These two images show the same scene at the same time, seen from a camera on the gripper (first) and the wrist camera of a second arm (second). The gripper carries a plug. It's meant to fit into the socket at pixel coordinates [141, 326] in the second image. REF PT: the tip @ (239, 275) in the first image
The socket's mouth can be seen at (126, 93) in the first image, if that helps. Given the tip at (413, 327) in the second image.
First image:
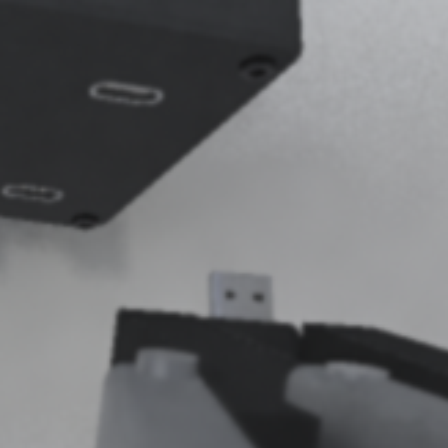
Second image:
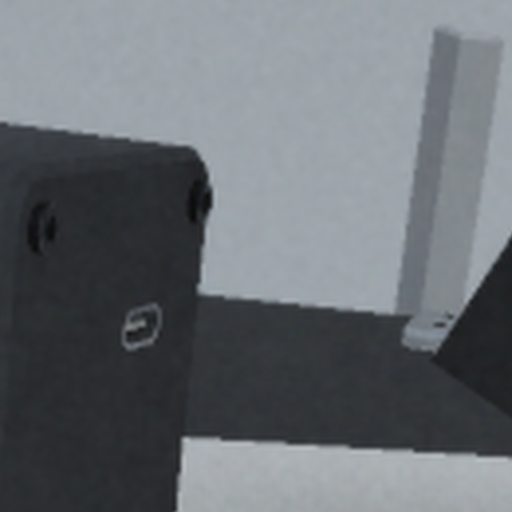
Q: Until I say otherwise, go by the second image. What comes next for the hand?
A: Roll the plug 8° clockwise, as seen from its tail end. Move the plug 4.2 mm down in the image and 14.1 mm towards the camera. Then push it straight in.
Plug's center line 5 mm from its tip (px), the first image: (241, 311)
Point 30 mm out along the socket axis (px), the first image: (128, 299)
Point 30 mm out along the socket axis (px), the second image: (415, 370)
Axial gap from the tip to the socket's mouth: 25.5 mm
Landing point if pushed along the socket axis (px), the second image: (192, 293)
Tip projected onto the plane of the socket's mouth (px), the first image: (232, 102)
